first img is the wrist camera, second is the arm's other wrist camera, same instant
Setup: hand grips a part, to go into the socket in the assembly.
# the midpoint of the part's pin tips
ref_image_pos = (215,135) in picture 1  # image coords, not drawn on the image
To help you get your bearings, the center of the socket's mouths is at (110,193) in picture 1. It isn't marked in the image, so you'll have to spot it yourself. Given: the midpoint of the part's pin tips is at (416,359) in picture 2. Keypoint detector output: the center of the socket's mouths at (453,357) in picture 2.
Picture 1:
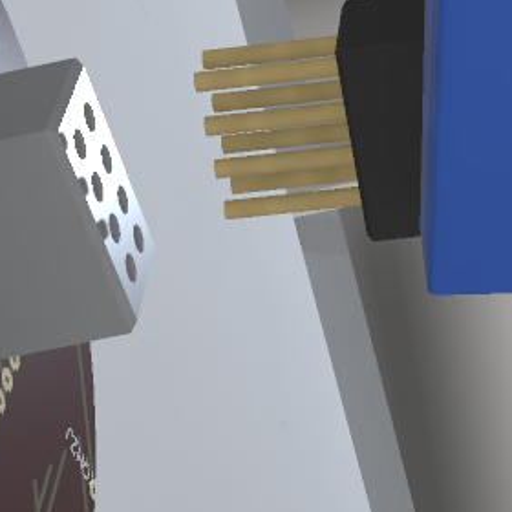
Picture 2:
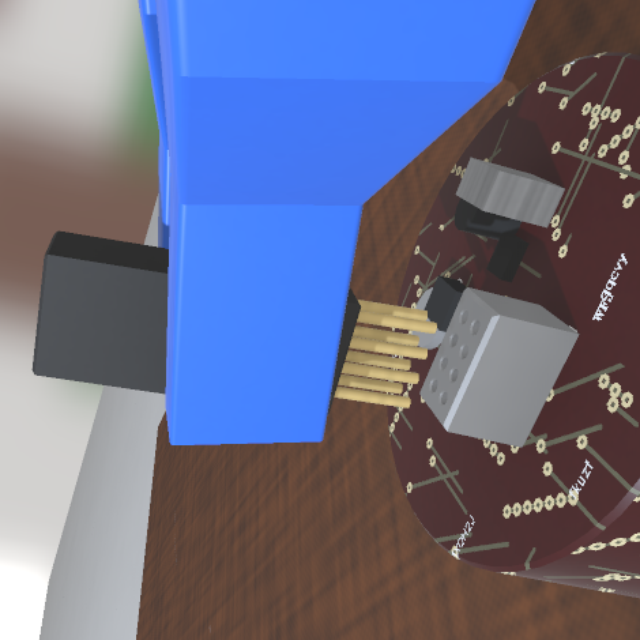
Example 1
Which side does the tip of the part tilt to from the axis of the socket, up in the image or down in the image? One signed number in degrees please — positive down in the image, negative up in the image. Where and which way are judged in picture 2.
-4

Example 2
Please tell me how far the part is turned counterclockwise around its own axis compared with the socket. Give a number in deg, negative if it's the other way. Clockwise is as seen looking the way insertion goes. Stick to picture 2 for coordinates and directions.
-3

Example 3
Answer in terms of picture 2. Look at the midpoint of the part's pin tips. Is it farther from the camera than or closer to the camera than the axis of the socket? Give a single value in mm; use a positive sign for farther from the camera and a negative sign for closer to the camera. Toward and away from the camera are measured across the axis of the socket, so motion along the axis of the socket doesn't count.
-3.1

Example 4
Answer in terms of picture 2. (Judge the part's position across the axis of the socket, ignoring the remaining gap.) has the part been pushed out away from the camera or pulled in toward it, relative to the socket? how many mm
pulled in toward the camera, 3.1 mm

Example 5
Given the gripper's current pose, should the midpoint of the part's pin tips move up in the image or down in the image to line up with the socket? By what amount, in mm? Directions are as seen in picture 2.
1.0 mm up

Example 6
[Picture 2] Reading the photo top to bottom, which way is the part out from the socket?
Toward the bottom

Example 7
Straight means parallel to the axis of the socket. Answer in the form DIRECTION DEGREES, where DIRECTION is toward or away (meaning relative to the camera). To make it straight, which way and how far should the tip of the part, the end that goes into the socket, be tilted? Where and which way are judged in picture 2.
away 4

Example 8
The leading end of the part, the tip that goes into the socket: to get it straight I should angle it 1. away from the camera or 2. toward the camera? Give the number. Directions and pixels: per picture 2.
1
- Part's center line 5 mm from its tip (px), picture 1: (309,125)
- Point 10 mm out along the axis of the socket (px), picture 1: (303,153)
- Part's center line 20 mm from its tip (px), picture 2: (199,326)
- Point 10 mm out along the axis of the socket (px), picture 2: (356,335)
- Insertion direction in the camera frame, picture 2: [0.96, 0.21, 0.16]
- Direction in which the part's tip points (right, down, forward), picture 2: [0.98, 0.15, 0.09]
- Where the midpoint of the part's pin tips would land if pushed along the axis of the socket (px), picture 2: (468,371)
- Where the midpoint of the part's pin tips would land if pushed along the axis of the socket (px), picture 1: (120,155)
